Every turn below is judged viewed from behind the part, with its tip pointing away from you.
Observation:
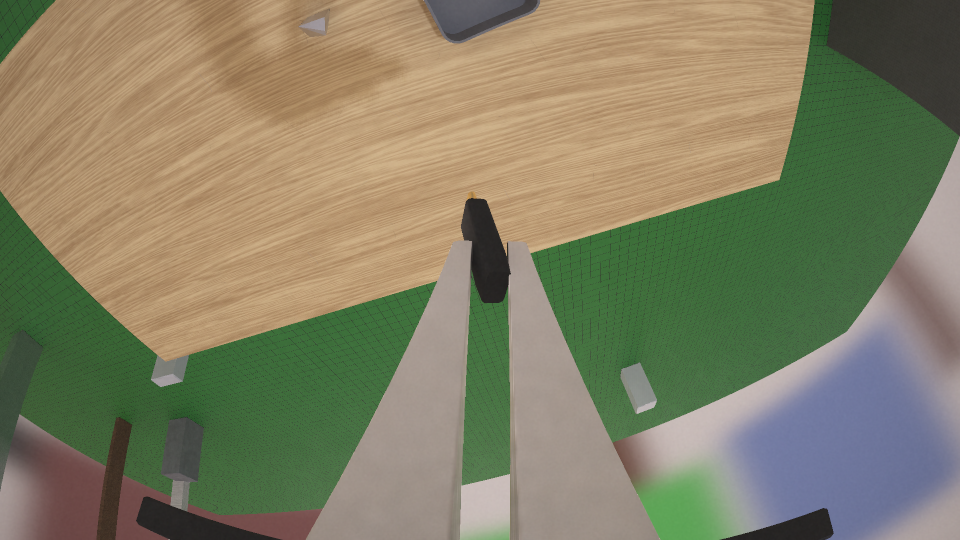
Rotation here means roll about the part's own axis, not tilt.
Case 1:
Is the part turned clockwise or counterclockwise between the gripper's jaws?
clockwise
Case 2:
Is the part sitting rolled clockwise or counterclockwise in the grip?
clockwise
